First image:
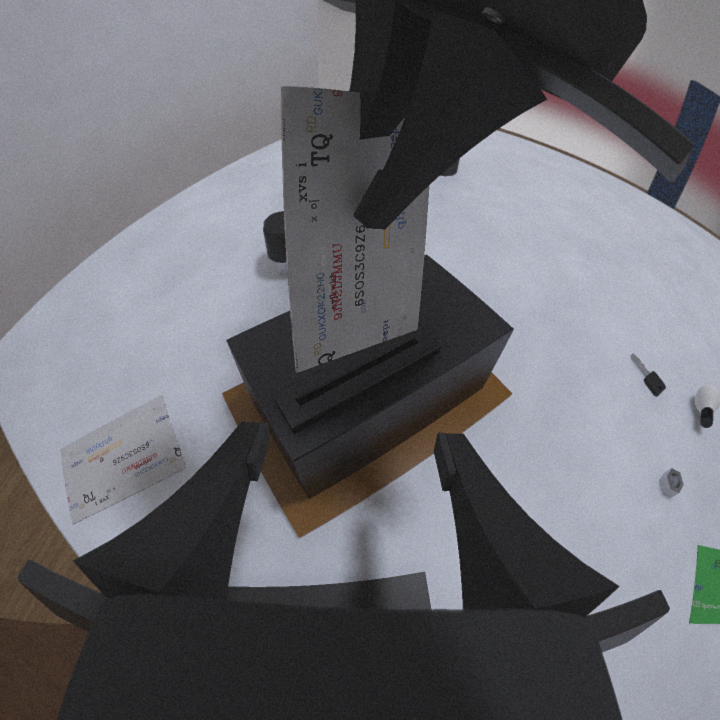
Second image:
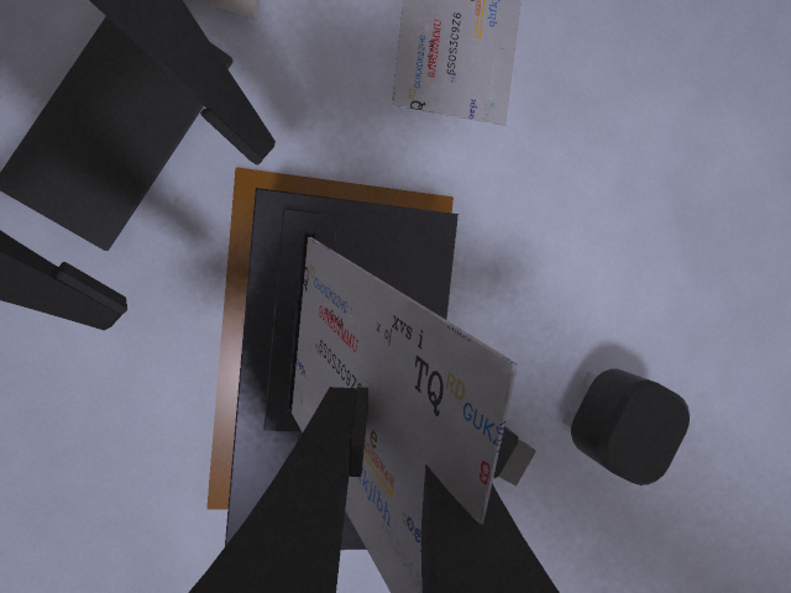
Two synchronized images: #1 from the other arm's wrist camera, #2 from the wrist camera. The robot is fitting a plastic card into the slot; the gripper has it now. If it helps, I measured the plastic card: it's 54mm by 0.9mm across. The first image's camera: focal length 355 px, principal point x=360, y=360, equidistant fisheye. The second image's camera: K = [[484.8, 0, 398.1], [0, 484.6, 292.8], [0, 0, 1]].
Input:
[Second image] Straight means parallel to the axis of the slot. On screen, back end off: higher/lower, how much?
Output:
Lower, 13°
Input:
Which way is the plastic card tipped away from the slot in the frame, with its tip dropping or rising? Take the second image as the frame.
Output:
rising
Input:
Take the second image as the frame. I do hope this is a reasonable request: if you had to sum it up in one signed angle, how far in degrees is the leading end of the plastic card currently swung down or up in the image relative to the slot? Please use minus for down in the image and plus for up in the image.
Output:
+13°
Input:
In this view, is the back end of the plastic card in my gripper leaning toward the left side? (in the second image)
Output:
No
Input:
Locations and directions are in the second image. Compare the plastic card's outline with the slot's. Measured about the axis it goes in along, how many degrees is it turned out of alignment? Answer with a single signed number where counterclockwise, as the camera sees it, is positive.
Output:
+2 degrees
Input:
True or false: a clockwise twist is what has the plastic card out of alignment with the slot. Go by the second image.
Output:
False
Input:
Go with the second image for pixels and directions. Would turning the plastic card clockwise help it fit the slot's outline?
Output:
Yes.
